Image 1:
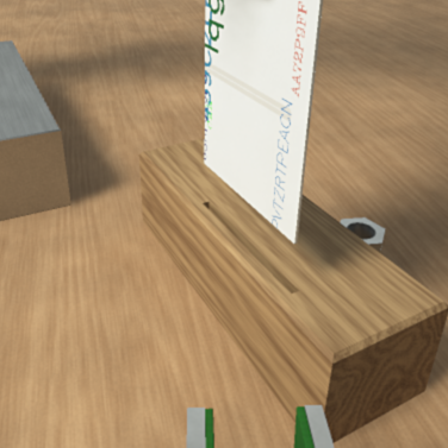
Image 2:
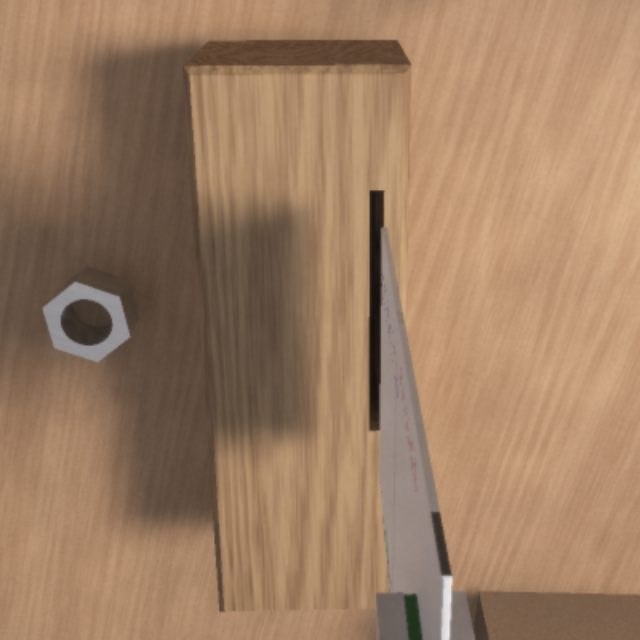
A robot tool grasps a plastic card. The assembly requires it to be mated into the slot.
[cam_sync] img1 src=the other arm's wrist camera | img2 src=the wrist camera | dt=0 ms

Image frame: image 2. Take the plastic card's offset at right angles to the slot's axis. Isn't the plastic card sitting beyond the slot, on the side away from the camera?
Yes
